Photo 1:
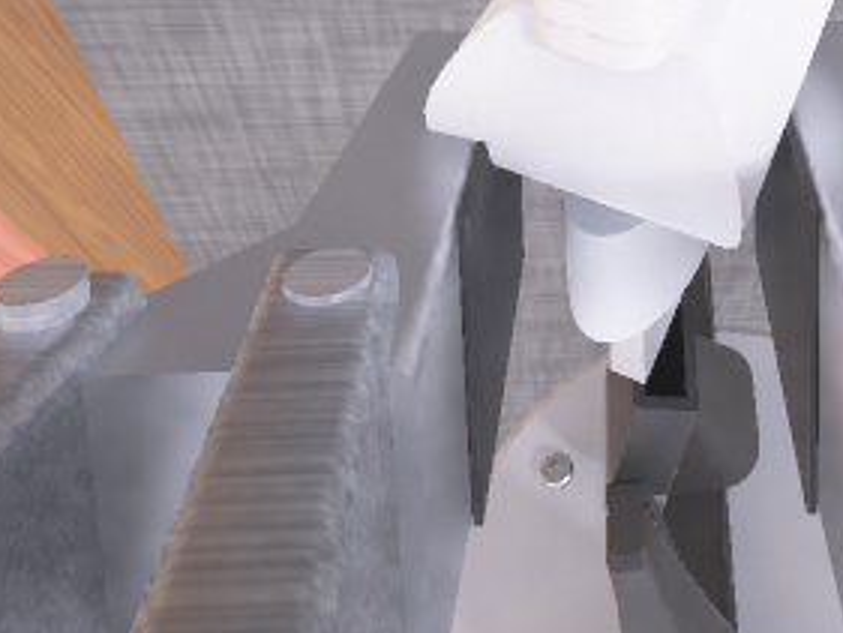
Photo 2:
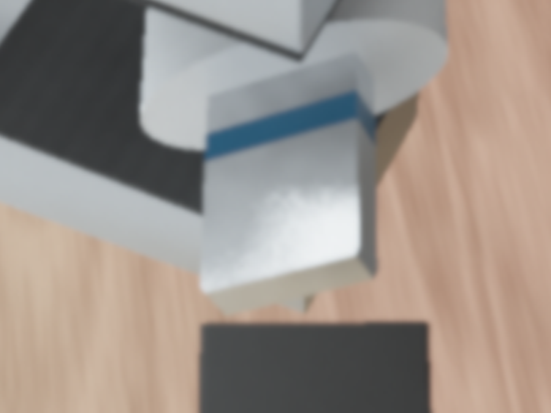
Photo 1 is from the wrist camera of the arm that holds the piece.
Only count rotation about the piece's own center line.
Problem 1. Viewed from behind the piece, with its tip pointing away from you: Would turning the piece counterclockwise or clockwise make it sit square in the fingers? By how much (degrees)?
Counterclockwise, 24°
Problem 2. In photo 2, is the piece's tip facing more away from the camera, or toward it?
Toward
